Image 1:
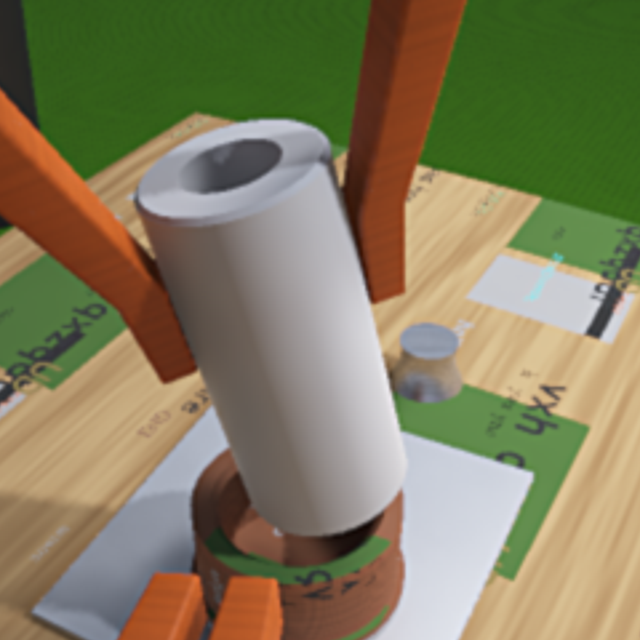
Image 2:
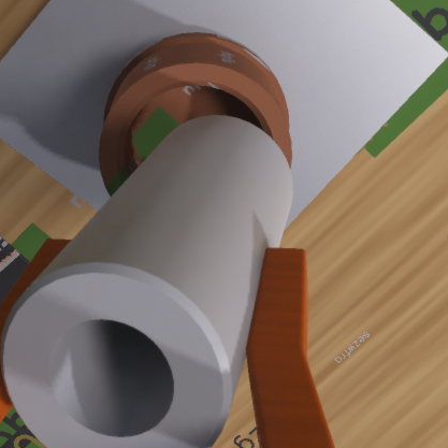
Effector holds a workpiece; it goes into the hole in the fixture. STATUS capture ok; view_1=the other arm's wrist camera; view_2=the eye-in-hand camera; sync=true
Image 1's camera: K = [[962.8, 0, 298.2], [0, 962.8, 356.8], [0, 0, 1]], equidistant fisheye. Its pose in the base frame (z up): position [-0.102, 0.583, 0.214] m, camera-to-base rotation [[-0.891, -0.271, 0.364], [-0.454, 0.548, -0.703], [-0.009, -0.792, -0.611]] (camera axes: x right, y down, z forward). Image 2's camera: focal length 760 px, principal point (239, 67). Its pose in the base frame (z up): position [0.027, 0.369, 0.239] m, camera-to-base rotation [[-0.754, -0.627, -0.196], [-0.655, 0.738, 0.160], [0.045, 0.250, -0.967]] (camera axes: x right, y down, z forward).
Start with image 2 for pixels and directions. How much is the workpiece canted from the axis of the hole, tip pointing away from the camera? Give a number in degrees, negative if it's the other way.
2.1
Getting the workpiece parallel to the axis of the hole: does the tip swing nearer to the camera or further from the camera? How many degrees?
Nearer, 2.1 deg
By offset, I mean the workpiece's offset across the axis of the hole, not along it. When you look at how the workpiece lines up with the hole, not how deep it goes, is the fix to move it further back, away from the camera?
No
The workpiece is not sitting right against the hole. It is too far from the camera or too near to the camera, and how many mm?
Too far from the camera, by 3.9 mm.
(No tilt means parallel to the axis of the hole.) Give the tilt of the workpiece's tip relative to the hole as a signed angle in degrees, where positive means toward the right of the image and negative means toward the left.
+13.0°
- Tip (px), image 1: (326, 473)
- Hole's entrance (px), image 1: (297, 500)
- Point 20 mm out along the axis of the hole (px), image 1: (296, 443)
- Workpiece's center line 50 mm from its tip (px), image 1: (276, 314)
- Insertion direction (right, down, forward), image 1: [0.01, 0.79, 0.61]
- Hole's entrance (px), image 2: (196, 156)
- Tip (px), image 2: (220, 185)
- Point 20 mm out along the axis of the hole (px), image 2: (195, 184)
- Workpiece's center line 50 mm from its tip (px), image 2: (171, 271)
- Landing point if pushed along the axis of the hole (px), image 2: (219, 169)
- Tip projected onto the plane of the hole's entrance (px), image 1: (326, 506)
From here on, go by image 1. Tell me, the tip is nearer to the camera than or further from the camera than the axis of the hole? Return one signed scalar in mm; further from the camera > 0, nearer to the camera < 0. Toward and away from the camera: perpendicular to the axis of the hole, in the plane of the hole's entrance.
-2.1
